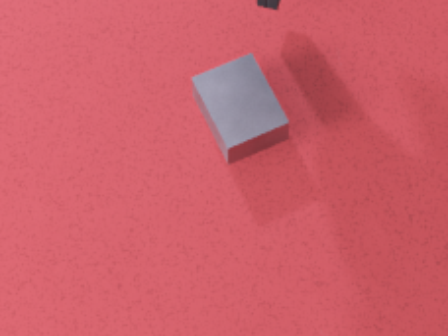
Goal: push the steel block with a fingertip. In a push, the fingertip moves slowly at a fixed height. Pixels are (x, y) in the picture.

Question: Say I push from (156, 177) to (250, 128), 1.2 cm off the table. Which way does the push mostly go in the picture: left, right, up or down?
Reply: right

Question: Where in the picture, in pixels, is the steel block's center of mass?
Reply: (240, 108)

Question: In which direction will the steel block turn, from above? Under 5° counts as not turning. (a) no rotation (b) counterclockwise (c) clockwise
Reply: b
